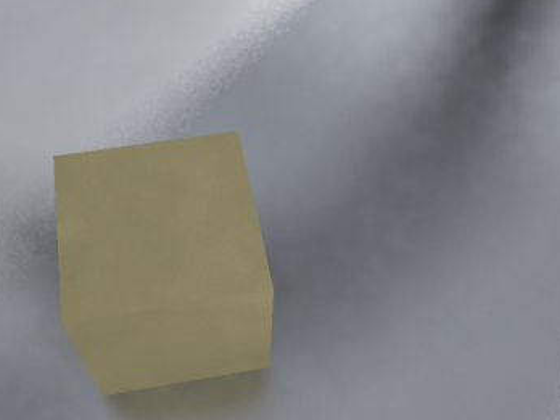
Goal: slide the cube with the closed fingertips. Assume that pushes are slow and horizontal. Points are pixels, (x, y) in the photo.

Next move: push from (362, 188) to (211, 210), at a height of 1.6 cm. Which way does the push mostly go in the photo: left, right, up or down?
left

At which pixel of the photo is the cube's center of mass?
(168, 268)

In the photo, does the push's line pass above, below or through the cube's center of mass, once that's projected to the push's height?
Above it

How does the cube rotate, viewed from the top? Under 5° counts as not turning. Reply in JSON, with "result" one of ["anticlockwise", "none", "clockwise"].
{"result": "anticlockwise"}
